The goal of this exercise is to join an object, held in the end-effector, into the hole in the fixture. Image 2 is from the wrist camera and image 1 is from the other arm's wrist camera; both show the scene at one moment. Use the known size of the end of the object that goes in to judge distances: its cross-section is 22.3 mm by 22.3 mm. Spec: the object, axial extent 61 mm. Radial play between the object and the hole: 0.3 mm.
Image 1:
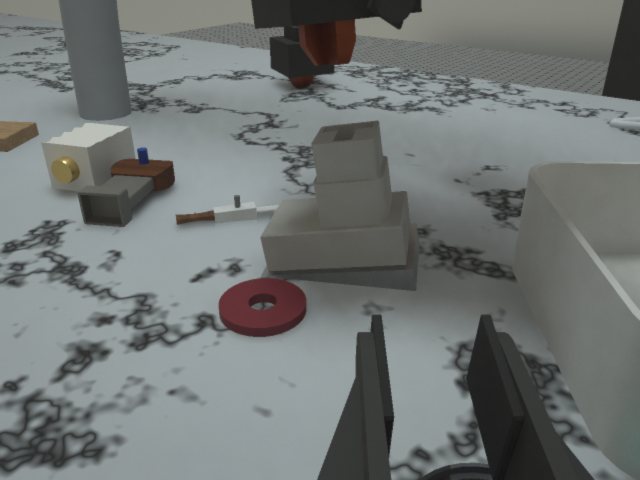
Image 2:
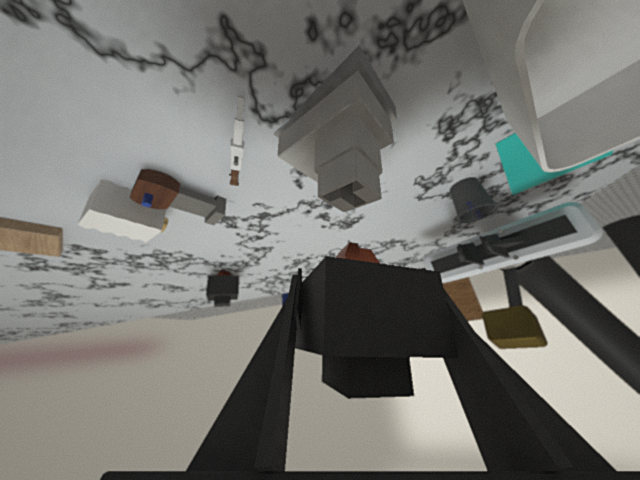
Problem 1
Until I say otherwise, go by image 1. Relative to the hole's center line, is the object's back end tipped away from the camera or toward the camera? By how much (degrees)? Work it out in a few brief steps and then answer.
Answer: If it were straight, the object would be seen about 81° from end-on
It's seen about 86° from end-on
Its back end leans 86 - 81 = 5° away from the camera, so its leading end points toward the camera
Final answer: 5° away
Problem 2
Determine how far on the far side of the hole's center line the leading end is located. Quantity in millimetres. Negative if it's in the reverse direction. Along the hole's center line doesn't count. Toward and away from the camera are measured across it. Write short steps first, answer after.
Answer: Image 1: leading end at (336, 63), hole at (346, 132)
Image 2: leading end at (356, 249), hole at (349, 197)
Let g be the gap along the axis, d the offset away from image 1's camera, and s the offset to the right in image 1
s ≈ 0.2 mm
In image 1 it looks 27.9 mm out along the axis: 0.96 g + 0.28 d = 27.9
In image 2 it looks 2.0 mm across the axis (right is positive): -0.68 d + 0.73 s = 2.0
Solving: g = 29.9 mm, d = -2.7 mm
Final answer: -2.7
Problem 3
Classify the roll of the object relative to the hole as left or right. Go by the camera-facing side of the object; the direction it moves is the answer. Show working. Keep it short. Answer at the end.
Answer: Across its leading end, its midline runs from (320, 65) to (352, 61)
Matched to the hole, that would run from (319, 65) to (354, 62)
So it's rolled about 33° right
Final answer: Right
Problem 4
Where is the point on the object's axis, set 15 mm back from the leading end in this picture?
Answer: (333, 24)
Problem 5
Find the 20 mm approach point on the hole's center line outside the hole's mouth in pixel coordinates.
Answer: (339, 86)
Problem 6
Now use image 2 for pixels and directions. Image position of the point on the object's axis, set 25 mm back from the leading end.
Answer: (358, 297)
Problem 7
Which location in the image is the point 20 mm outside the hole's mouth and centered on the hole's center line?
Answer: (351, 230)
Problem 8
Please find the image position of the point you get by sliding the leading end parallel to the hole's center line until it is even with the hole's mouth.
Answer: (353, 198)
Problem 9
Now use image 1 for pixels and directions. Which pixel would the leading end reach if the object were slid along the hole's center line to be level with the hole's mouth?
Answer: (346, 133)
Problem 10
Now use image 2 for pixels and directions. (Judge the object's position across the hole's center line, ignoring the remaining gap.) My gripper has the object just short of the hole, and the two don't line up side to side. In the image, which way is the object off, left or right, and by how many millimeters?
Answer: Right, 2.0 mm
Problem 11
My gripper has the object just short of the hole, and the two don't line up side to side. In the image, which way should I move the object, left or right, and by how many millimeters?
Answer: Left, 2.0 mm
